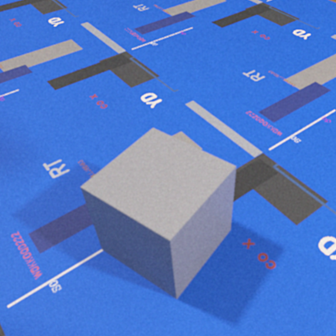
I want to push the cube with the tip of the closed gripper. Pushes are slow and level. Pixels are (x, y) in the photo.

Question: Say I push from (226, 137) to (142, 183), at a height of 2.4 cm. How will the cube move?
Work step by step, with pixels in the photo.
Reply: In the photo, it goes mostly left.
The center of mass is at (164, 210).
The push's line passes above the center of mass.
Pushing left, above the center of mass, turns it counterclockwise.
Answer: It slides, and turns counterclockwise by about 40° (seen from above).
